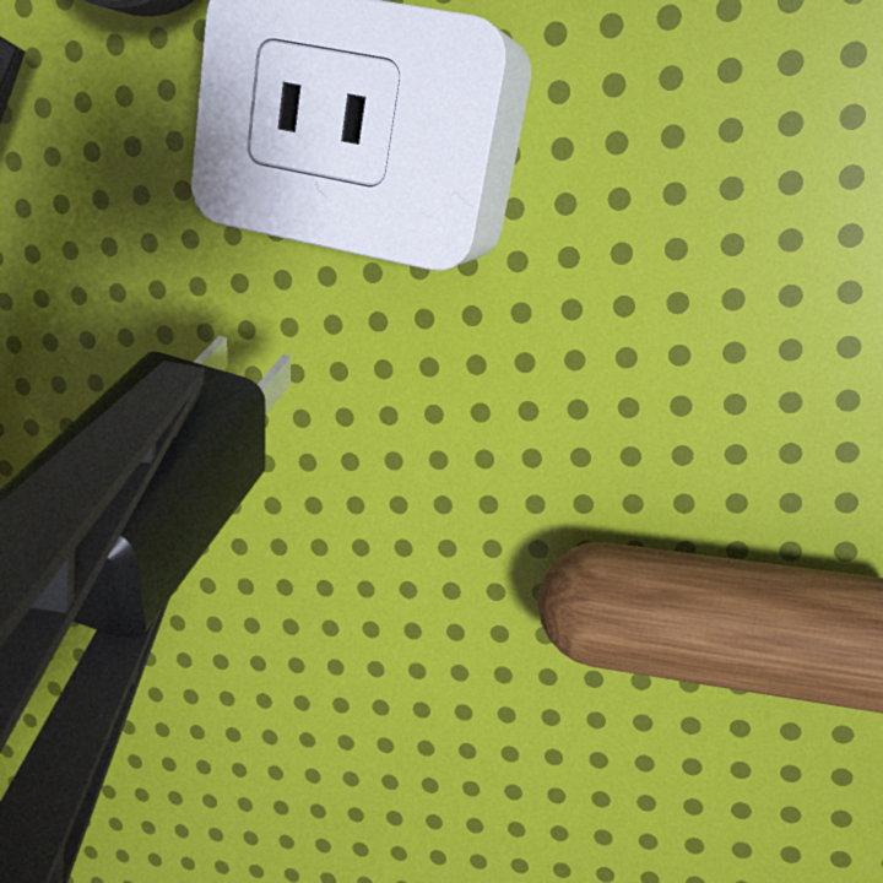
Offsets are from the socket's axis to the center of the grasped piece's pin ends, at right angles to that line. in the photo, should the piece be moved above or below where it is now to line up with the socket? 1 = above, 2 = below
1
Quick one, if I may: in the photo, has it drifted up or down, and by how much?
Down, 42 mm
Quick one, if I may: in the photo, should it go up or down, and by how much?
Up, 42 mm
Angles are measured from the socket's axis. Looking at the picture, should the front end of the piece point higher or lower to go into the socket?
lower
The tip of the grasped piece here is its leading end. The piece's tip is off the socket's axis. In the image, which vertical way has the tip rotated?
Up
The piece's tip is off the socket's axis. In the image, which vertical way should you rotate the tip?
Down
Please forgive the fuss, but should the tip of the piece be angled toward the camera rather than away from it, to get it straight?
No
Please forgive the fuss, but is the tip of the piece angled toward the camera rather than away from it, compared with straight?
Yes
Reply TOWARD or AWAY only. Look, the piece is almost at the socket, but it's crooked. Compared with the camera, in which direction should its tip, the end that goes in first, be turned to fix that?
AWAY
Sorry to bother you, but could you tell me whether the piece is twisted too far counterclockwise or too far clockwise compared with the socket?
Clockwise
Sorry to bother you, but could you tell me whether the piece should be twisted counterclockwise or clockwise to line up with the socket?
Counterclockwise
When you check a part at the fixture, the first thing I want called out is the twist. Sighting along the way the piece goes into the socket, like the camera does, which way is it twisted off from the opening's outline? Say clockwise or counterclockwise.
clockwise
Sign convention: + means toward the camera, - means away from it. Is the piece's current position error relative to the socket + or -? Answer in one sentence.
The error is -.
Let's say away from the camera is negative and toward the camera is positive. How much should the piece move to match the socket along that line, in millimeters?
+15 mm
